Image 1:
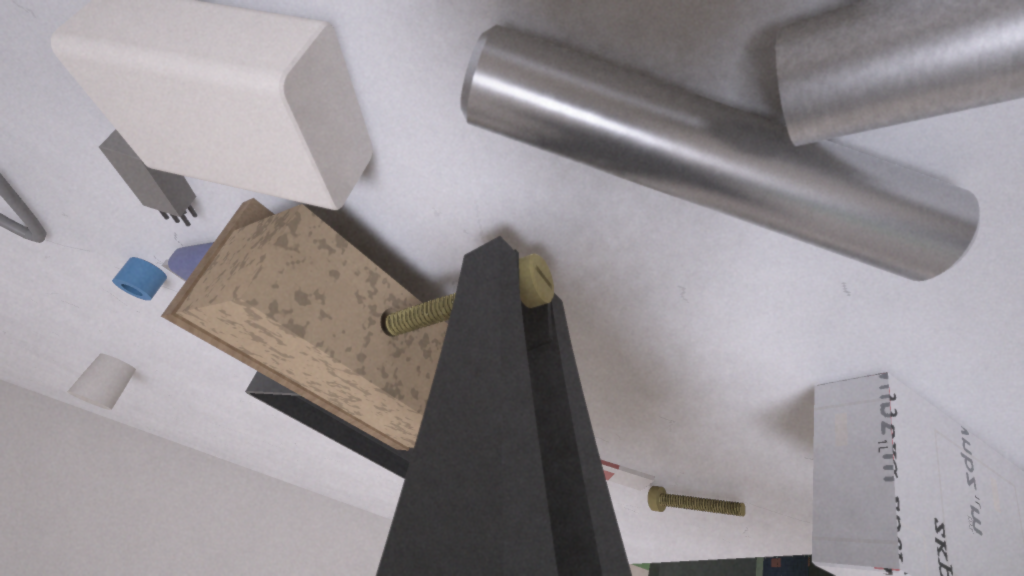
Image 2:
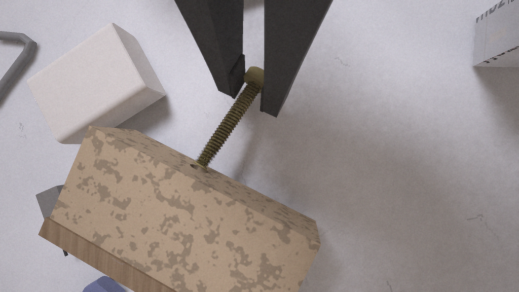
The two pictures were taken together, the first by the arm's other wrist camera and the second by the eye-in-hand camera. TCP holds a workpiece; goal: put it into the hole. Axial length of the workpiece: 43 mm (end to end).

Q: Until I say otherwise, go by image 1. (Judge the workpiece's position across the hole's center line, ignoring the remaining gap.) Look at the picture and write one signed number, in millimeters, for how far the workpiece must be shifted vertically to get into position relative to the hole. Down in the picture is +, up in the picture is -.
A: -1 mm
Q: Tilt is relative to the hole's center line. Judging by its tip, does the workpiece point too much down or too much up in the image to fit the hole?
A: down
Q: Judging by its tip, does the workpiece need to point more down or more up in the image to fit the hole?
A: up
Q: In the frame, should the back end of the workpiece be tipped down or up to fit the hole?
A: down
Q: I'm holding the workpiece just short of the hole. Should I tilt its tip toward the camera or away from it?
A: Away from the camera.
